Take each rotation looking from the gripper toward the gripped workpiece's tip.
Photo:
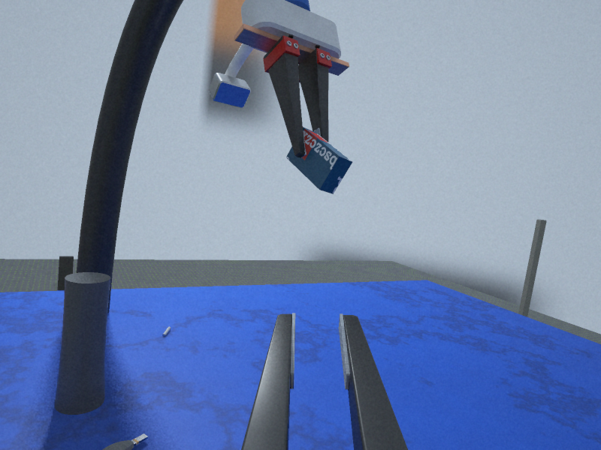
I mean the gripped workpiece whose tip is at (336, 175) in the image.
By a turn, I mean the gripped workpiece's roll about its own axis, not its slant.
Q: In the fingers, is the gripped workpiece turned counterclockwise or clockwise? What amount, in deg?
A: counterclockwise, 9°
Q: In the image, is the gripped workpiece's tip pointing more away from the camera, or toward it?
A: toward
